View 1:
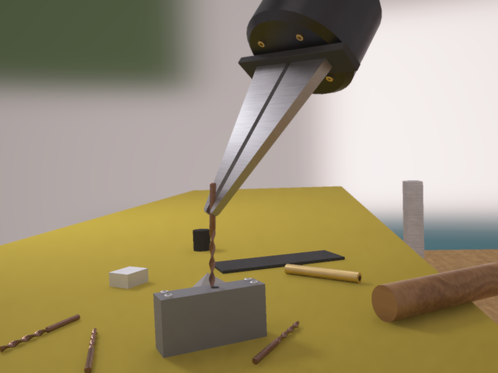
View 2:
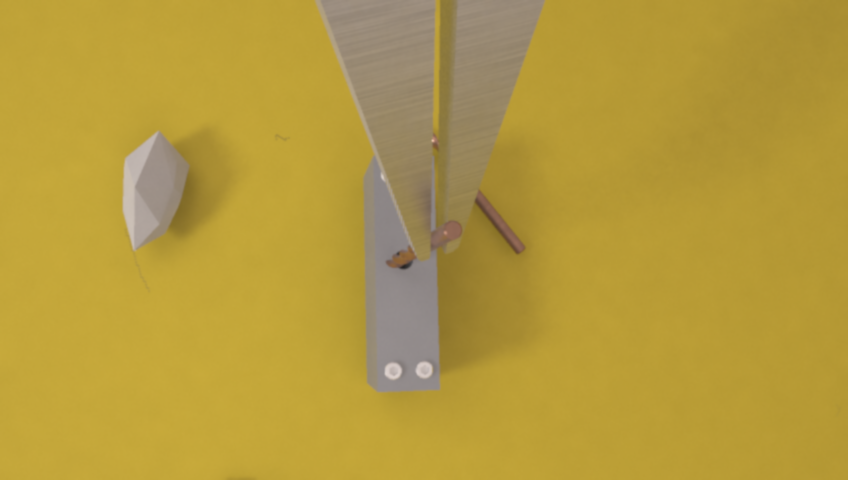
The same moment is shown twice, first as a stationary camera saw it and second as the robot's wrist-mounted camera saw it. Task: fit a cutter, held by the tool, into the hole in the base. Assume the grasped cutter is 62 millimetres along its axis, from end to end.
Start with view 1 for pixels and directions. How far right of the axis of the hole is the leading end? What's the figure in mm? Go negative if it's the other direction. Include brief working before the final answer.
Leading end at (211, 286), hole at (215, 287)
Gap along the axis ≈ 0.3 mm
Pushed straight in, it lands at (211, 286)
Its miss has a component of 3.2 px left
Scale that way ≈ 1.68 px/mm
Offset = 3.2 / 1.68 = 1.9 mm
=> -1.9
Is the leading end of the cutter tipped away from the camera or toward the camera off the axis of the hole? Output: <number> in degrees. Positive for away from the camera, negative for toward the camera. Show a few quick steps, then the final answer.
If it were straight, the cutter would be seen about 76° from end-on
It's seen about 72° from end-on
Its back end leans 76 - 72 = 4° toward the camera, so its leading end points away from the camera
=> 4
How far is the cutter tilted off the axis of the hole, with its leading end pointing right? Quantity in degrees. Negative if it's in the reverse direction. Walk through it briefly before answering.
Leading end at (211, 286)
50 mm back along its center line: (212, 203)
If it were straight, that would be at (208, 203)
The difference has a component of 4.3 px right
At about 1.7 px/mm, that's 4.3 / 1.7 = 2.5 mm
Its back end leans asin(2.5 / 50) = 3° that way, so its leading end points left
=> -3
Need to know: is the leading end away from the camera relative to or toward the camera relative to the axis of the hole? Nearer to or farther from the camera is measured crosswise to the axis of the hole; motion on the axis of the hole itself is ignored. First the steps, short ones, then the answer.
Leading end at (211, 286), hole at (215, 287)
Gap along the axis ≈ 0.3 mm
Pushed straight in, it lands at (211, 286)
Its miss has a component of 1.2 px away from the camera
Scale that way ≈ 0.43 px/mm
Offset = 1.2 / 0.43 = 2.8 mm
=> Away
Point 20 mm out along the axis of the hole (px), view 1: (213, 254)
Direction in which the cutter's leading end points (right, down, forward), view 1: [-0.02, 0.99, 0.11]
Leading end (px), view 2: (392, 263)
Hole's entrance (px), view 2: (403, 259)
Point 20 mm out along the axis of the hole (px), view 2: (414, 253)
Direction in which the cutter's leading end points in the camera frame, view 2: [-0.23, 0.13, 0.97]
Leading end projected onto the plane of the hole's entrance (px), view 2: (392, 263)
